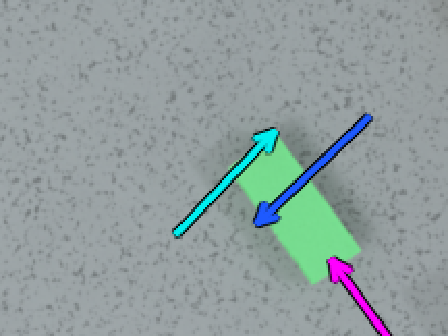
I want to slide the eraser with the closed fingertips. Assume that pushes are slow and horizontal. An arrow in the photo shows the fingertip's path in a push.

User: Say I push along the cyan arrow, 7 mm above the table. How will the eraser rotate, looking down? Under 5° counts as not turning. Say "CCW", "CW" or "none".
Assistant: CW
